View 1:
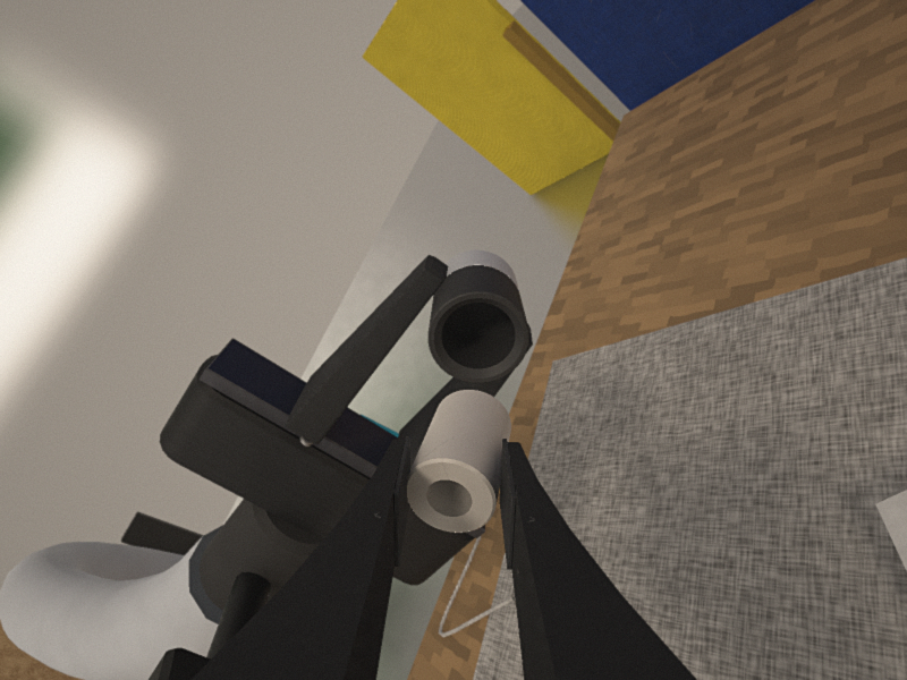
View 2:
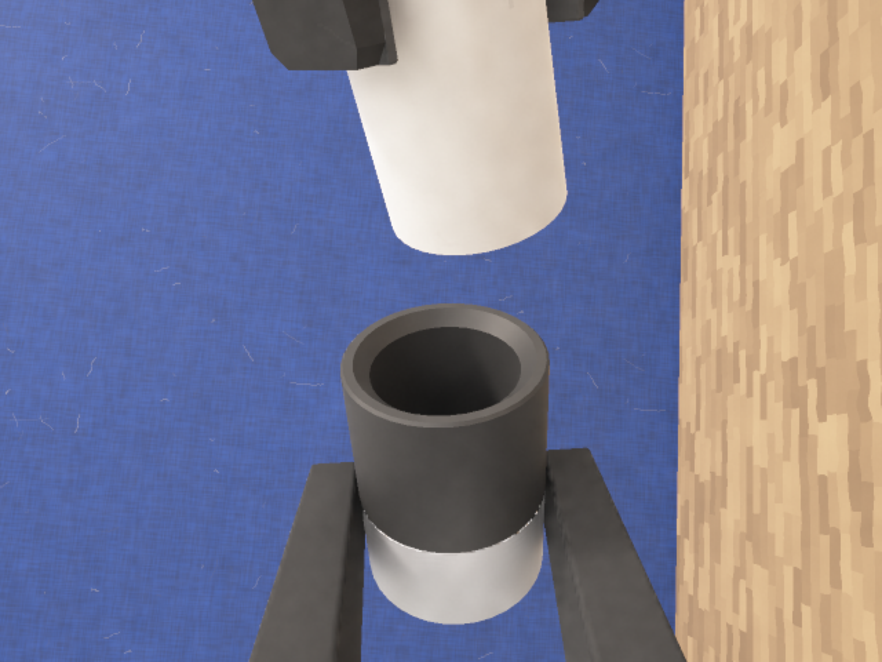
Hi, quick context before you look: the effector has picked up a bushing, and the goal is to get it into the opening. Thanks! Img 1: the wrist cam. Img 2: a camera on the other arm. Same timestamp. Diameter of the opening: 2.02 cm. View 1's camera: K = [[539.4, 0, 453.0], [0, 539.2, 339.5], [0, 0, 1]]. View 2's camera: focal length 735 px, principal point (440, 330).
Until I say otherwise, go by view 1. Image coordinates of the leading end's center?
(472, 423)
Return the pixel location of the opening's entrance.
(478, 339)
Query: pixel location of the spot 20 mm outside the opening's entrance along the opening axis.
(480, 377)
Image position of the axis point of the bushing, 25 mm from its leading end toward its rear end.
(450, 494)
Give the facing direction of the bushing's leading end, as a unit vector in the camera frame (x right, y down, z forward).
[0.21, -0.42, 0.88]
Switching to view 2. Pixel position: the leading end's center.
(477, 203)
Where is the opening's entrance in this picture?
(444, 356)
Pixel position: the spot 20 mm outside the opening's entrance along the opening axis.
(435, 216)
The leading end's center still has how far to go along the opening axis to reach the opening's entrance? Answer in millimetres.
25.2 mm
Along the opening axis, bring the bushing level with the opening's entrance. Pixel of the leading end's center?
(482, 395)
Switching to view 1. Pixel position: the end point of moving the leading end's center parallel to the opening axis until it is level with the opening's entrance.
(471, 370)
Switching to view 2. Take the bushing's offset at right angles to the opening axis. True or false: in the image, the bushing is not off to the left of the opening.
True
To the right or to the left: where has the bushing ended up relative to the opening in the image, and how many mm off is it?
To the right, 4.6 mm
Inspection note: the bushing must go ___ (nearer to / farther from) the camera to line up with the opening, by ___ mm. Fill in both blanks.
Farther from, 8.6 mm
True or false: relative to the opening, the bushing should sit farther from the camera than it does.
True
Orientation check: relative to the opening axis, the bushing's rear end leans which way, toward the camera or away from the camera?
toward
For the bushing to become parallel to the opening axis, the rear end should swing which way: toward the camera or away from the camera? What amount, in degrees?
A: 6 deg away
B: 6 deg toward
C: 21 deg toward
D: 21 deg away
A
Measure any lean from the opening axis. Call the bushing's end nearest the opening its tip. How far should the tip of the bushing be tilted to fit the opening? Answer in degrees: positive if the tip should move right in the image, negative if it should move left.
-9°
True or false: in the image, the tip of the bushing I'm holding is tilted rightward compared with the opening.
True
